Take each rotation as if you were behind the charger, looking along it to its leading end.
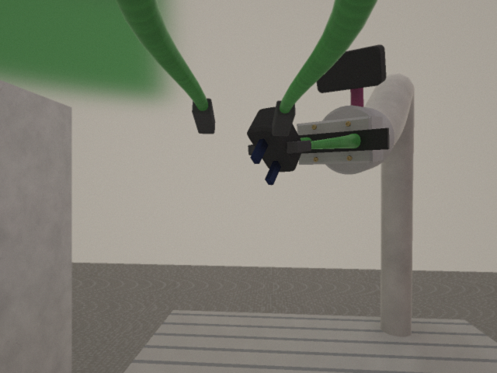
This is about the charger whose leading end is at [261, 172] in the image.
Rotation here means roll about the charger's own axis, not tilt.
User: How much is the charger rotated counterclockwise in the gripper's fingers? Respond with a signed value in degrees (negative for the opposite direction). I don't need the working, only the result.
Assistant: -0.6
